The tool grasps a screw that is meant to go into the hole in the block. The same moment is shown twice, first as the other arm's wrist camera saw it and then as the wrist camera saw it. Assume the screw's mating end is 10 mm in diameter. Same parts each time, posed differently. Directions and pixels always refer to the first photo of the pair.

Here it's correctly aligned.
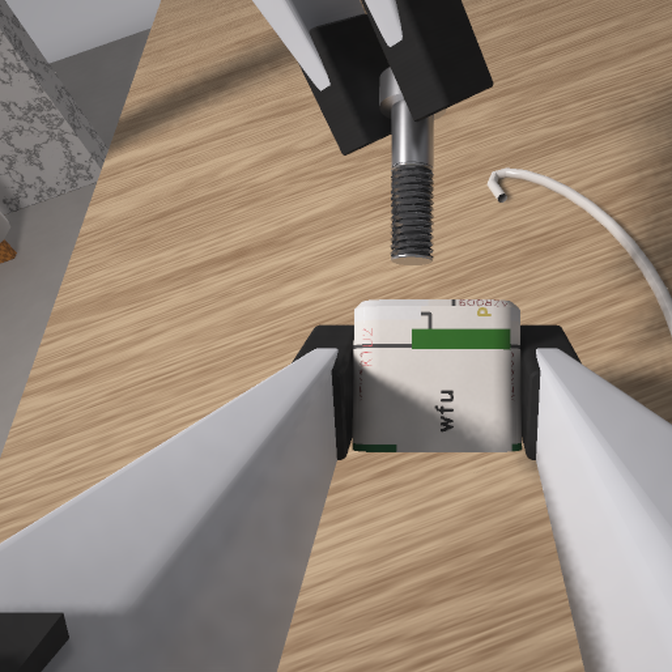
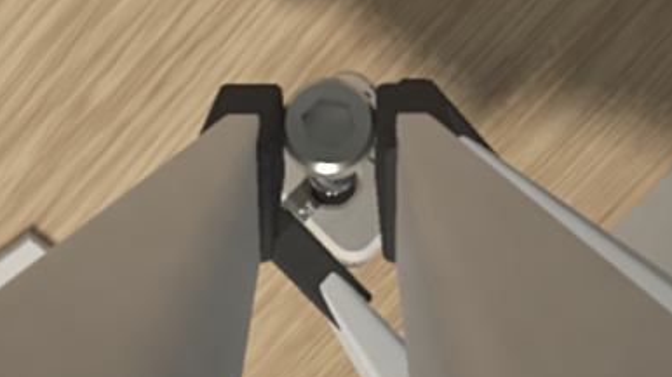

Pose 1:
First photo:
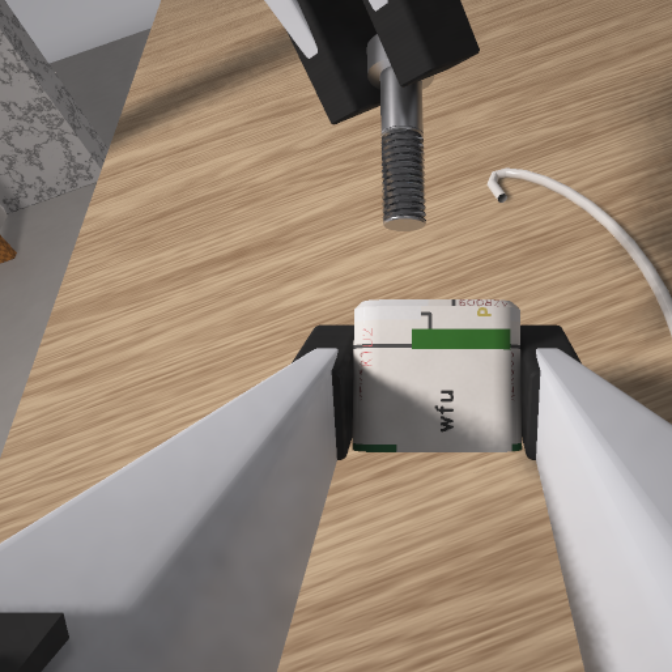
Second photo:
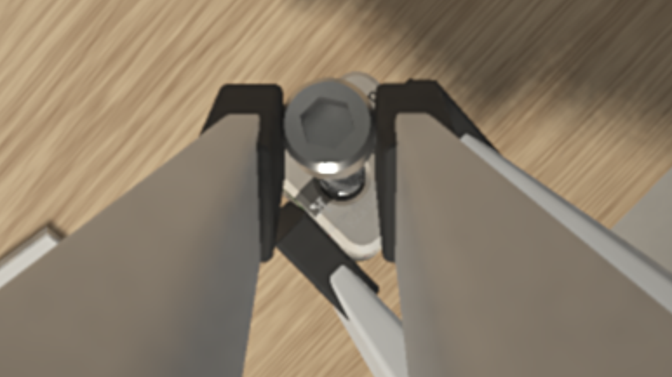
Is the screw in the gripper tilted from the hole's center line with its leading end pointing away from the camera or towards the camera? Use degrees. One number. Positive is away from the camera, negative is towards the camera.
-2
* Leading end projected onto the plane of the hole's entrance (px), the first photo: (403, 309)

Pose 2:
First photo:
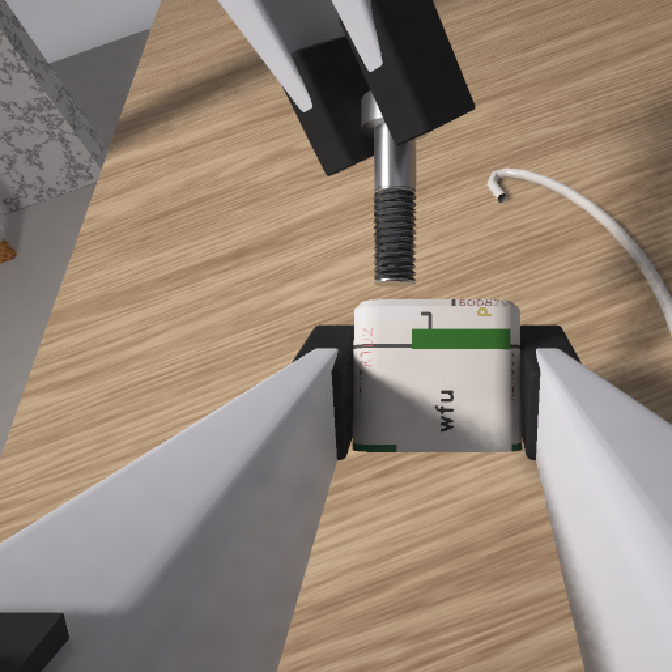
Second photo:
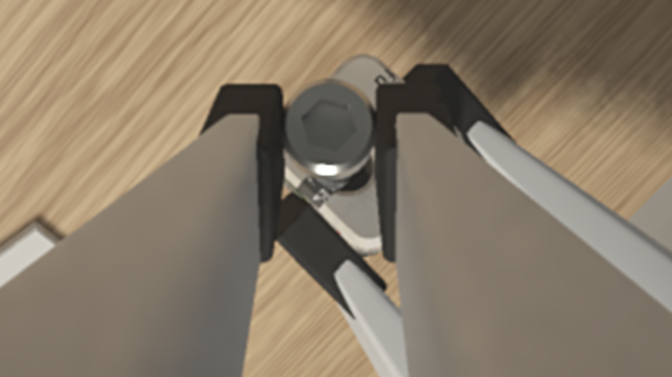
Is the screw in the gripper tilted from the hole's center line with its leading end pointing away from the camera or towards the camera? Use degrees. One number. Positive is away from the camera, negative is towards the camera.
1
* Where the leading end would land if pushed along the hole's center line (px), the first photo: (394, 310)

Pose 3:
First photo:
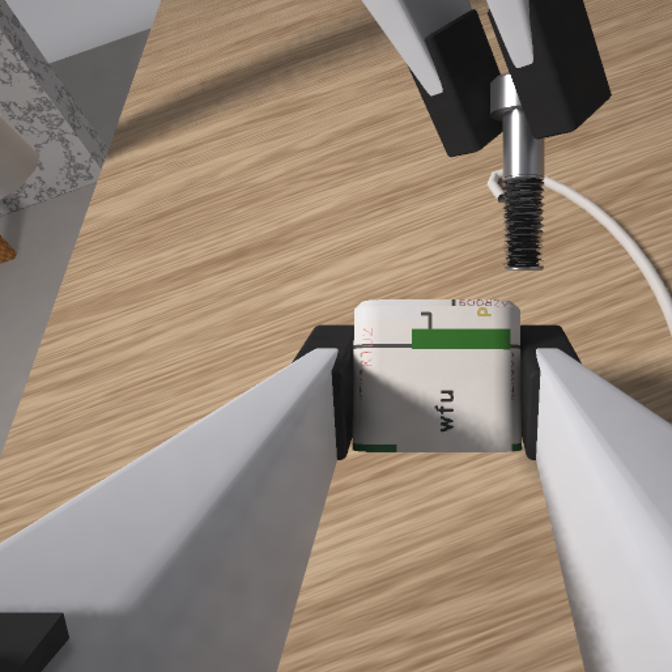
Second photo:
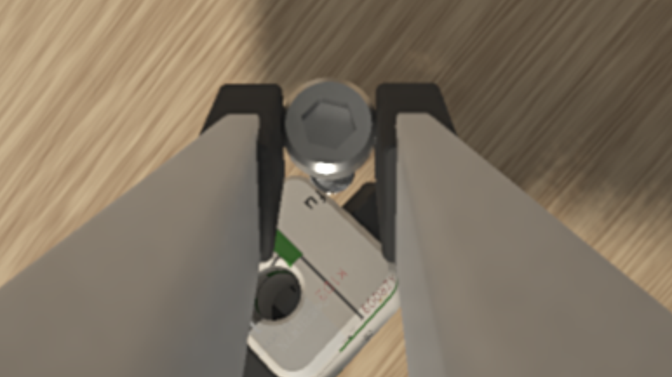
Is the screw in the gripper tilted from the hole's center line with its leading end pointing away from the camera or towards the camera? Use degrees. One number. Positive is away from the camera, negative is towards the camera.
10
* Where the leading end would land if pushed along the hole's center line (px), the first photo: (523, 313)

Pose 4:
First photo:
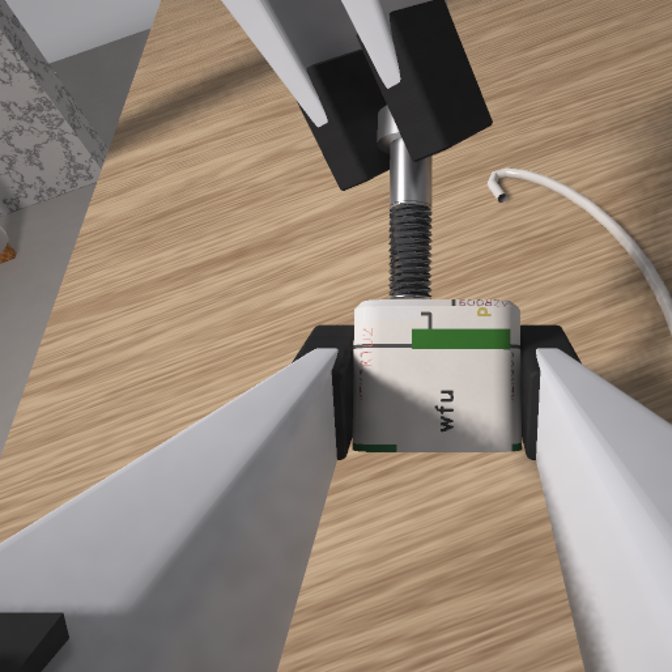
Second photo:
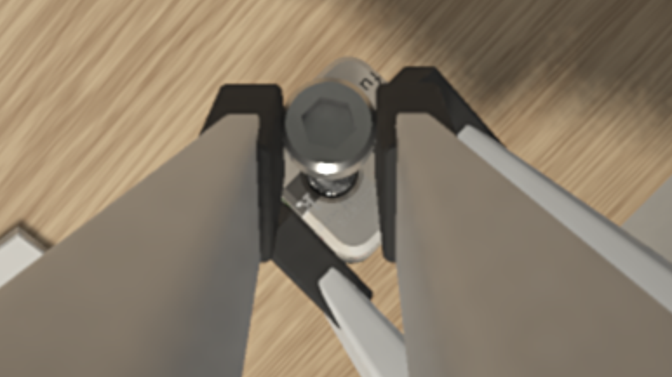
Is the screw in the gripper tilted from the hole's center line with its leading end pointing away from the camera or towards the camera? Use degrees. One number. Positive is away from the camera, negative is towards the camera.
0
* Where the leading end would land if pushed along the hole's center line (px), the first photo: (410, 309)

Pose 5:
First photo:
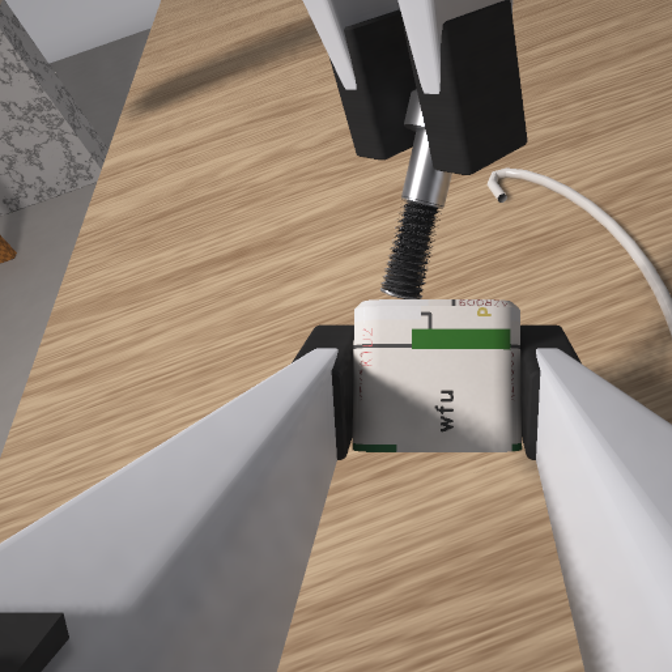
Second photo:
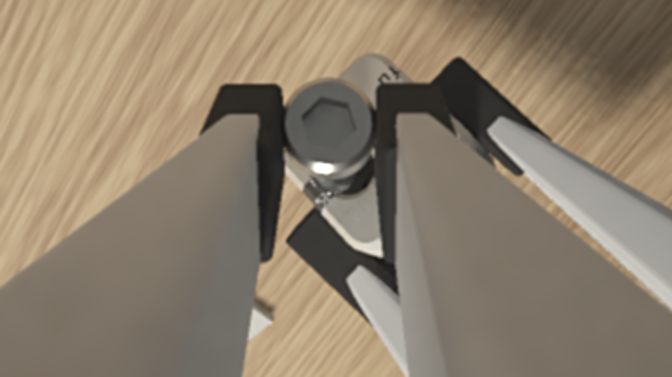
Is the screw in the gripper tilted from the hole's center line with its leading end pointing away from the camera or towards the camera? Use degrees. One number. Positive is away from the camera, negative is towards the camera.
17
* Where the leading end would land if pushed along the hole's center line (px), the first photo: (400, 310)
